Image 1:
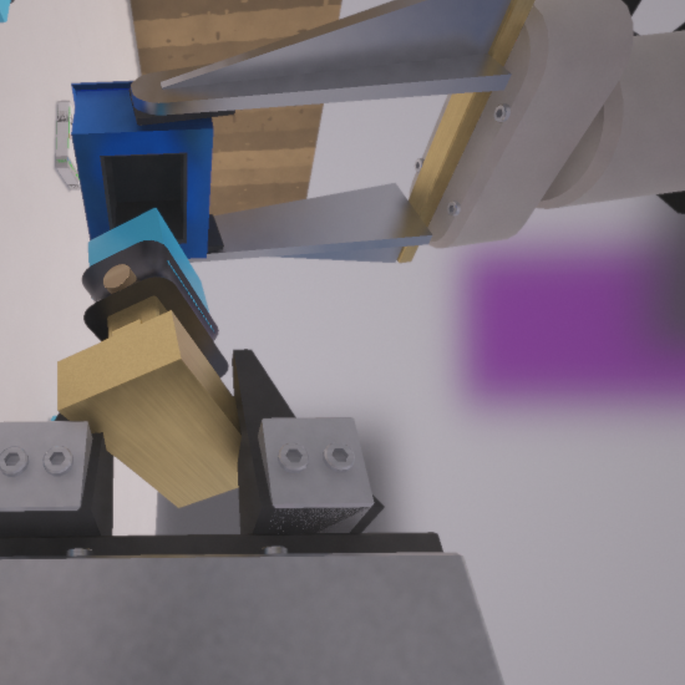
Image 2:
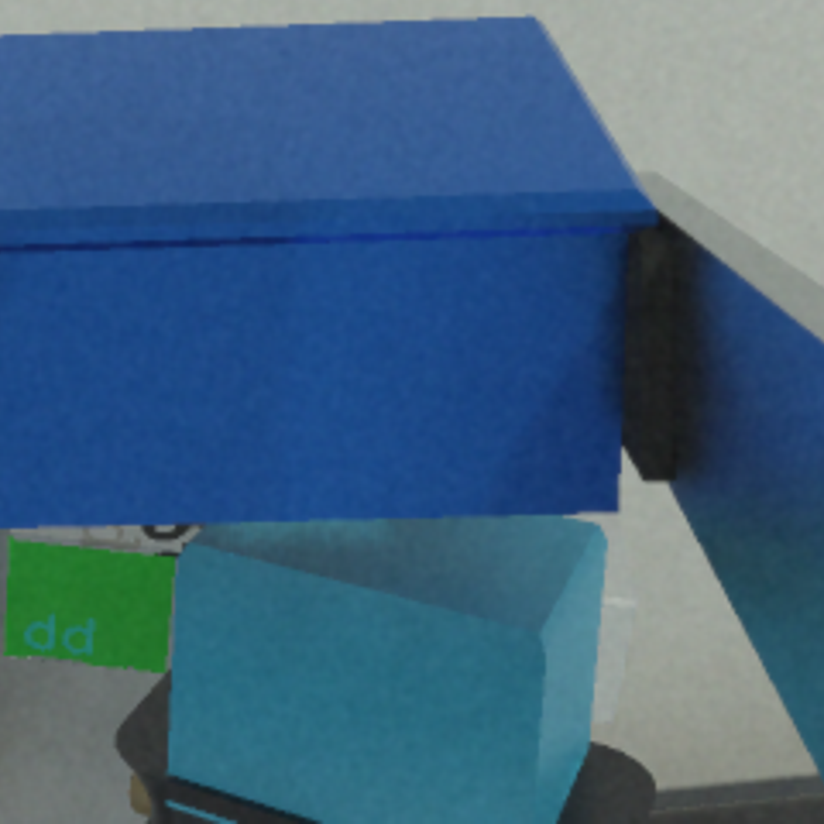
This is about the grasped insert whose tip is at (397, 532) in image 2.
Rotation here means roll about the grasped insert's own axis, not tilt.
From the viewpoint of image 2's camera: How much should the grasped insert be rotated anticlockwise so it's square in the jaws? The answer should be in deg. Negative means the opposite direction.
25
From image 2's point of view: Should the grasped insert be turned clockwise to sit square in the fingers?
no
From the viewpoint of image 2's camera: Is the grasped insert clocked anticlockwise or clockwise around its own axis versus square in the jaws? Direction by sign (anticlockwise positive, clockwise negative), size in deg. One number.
-25
